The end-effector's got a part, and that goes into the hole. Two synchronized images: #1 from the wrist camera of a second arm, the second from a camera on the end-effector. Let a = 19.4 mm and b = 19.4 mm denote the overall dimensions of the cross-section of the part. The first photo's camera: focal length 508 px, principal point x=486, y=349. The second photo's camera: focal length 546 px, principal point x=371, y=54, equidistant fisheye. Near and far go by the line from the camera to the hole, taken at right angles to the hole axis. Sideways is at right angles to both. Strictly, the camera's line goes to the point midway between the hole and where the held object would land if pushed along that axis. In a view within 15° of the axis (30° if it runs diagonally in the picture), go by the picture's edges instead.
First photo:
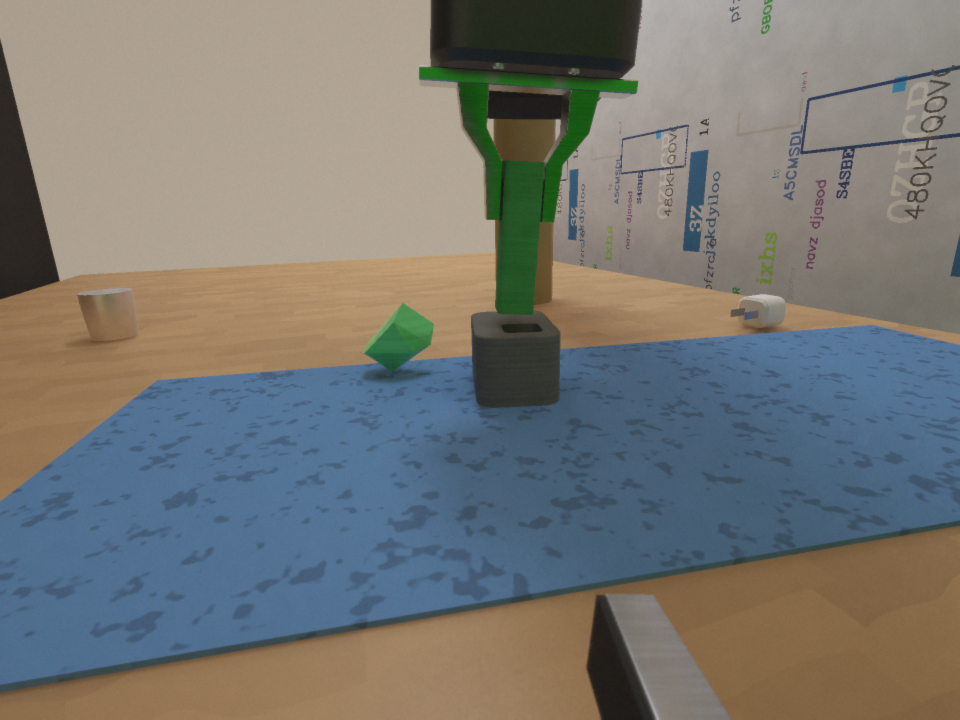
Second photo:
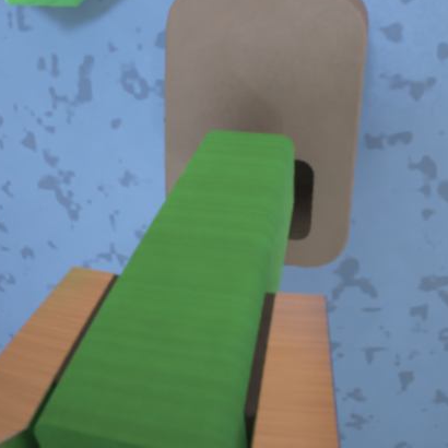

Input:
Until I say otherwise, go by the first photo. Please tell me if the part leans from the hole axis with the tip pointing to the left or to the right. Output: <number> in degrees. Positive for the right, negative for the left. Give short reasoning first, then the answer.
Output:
Tip at x=513, y=310
50 mm back along its center line: x=519, y=217
If it were straight, that would be at x=513, y=216
The difference has a component of 6.4 px to the right
At about 1.91 px/mm, that's 6.4 / 1.91 = 3.4 mm
Its rear end leans asin(3.4 / 50) = 4° that way, so its tip points to the left
Answer: -4
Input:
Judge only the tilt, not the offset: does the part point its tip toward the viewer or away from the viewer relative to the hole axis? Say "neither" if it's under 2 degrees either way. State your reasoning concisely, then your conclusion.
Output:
If it were straight, the part would be seen about 79° from end-on
It's seen about 76° from end-on
Its rear end leans 79 - 76 = 3° toward the viewer, so its tip points away from the viewer
Answer: Away
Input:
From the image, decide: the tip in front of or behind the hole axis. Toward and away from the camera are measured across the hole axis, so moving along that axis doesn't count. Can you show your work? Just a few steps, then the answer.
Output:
The first photo: tip at x=513, y=310, hole at x=521, y=327
The second photo: tip at x=248, y=174, hole at x=268, y=198
Let g be the gap along the axis, d the offset away from the first photo's camera, and s the offset to the right in the first photo
s ≈ -4.2 mm
In the first photo it looks 9.8 mm out along the axis: 0.97 g + 0.23 d = 9.8
In the second photo it looks -2.9 mm out along the axis: 0.45 g - 0.87 d - 0.19 s = -2.9
Solving: g = 8.1 mm, d = 8.4 mm
Answer: Behind
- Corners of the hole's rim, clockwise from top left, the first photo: x=500, y=324, x=537, y=323, x=544, y=331, x=504, y=333
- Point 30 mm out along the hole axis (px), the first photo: x=521, y=272
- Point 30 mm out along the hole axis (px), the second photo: x=239, y=264
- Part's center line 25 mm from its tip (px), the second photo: x=226, y=235
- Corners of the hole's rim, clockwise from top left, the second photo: x=225, y=150, x=315, y=161, x=310, y=242, x=224, y=231
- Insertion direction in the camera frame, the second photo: [0.00, -0.16, 0.99]
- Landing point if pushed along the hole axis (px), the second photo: x=256, y=161
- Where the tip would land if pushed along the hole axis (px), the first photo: x=513, y=324
